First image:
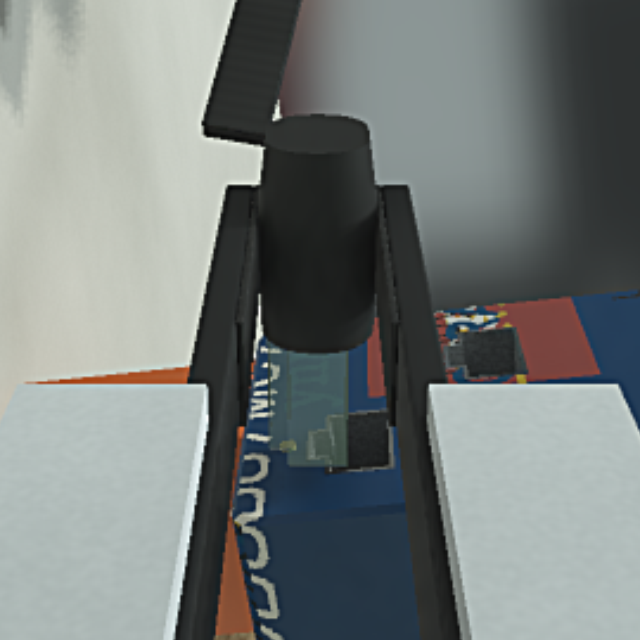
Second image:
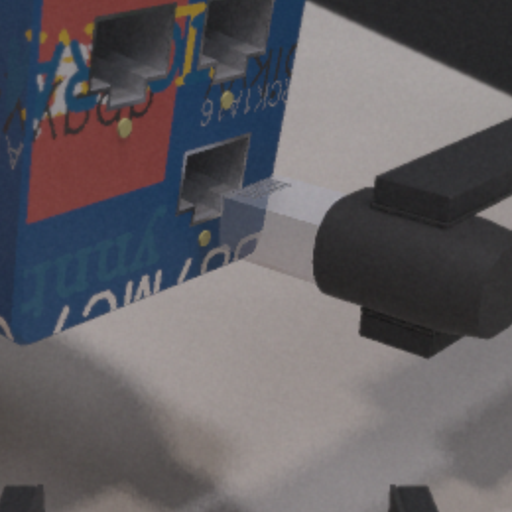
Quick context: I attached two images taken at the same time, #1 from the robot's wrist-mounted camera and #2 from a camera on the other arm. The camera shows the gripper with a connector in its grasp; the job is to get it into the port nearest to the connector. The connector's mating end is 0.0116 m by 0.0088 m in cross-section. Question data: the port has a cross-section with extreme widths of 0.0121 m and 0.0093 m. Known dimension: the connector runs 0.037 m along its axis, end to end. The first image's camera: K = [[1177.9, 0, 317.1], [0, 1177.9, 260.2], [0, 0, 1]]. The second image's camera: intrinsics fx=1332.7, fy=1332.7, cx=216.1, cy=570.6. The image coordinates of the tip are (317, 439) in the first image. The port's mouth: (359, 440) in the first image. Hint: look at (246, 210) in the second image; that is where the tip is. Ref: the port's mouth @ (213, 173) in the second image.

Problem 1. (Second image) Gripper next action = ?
Swing the connector's back end 7° down in the image and 3° away from the camera, pivoting on its tip. Move the connector 2.3 mm up in the image and 5.5 mm toward the camera. Then push it straight in.
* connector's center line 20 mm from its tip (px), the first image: (317, 283)
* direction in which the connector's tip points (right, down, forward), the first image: [0.00, 0.91, 0.41]
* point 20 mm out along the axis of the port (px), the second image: (344, 234)
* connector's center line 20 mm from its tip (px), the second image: (380, 250)
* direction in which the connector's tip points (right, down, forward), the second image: [-0.79, -0.37, 0.49]
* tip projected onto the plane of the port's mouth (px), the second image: (227, 201)
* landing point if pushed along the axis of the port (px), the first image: (321, 462)
